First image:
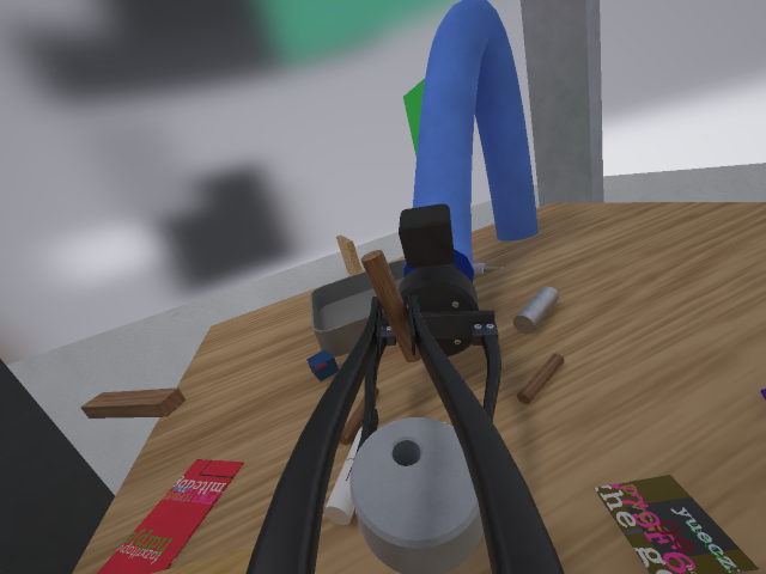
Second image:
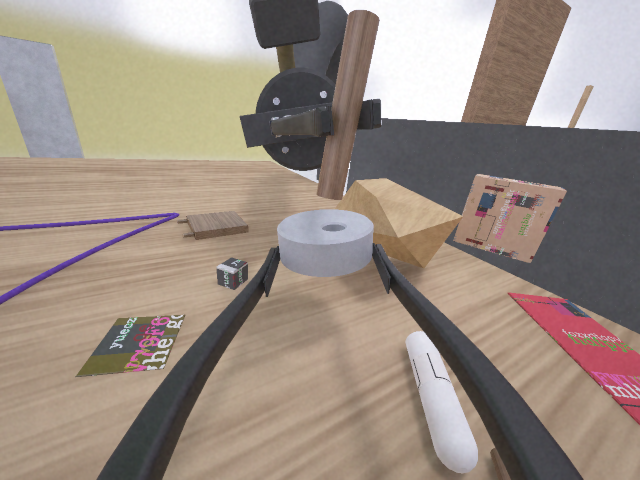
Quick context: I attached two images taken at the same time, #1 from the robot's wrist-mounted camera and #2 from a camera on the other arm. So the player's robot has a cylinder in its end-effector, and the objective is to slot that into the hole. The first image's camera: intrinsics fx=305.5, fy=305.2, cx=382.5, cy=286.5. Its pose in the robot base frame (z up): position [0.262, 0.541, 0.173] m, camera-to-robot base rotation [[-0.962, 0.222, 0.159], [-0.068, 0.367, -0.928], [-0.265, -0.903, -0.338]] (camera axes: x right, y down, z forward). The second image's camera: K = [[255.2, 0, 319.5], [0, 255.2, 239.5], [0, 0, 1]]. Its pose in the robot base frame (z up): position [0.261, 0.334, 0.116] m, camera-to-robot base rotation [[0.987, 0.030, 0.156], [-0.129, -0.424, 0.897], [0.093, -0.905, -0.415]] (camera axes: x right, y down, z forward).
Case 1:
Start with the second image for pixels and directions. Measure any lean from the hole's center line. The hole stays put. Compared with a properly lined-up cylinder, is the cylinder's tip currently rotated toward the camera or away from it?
The tip is rotated 5° toward the camera.
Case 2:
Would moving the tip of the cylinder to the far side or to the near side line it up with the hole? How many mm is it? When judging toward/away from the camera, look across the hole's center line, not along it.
32 mm to the far side
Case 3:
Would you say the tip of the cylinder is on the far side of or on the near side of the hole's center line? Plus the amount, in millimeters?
32 mm to the near side
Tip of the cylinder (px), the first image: (414, 355)
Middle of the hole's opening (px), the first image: (406, 450)
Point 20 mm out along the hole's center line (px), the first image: (400, 413)
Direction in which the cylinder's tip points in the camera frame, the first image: [0.36, 0.84, 0.40]
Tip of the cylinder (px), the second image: (329, 196)
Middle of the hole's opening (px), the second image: (333, 226)
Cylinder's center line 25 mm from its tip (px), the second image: (343, 120)
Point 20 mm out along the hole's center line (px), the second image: (332, 186)
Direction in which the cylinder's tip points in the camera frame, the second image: [-0.18, 0.93, 0.32]
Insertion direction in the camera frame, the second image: [0.04, 0.92, 0.40]
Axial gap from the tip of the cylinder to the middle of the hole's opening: 23 mm
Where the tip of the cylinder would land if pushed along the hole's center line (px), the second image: (330, 254)
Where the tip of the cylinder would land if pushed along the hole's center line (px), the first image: (419, 393)
